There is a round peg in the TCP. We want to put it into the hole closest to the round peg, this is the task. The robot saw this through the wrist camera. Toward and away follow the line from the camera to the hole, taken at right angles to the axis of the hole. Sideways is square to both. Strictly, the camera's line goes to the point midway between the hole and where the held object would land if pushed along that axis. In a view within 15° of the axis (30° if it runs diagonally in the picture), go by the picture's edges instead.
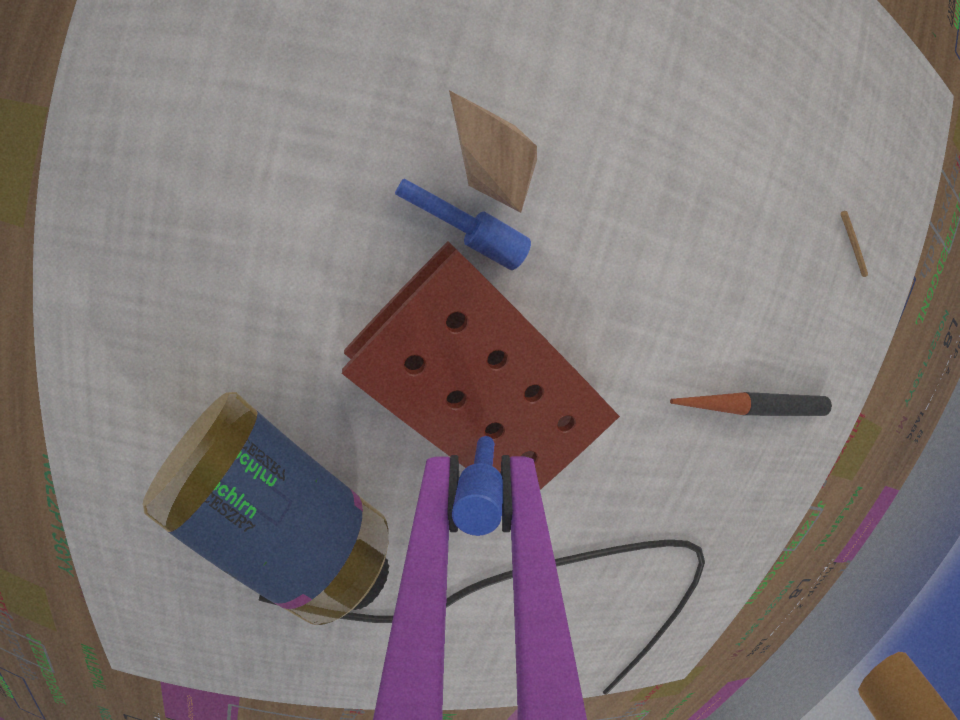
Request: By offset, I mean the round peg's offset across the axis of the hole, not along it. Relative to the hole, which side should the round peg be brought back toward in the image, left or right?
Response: Right
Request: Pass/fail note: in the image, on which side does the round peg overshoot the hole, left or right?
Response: Left
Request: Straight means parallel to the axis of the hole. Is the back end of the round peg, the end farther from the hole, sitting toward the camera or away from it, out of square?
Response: Toward the camera
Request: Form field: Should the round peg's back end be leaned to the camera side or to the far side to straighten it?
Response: The back end should be leaned 14° to the far side.
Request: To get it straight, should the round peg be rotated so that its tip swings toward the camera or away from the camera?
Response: Toward the camera
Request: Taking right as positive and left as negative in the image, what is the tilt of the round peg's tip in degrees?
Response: 11°
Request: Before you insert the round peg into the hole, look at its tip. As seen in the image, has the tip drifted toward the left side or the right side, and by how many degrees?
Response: The right side, 11 degrees
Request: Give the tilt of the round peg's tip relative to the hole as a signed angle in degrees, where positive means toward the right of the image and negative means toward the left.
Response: +11°
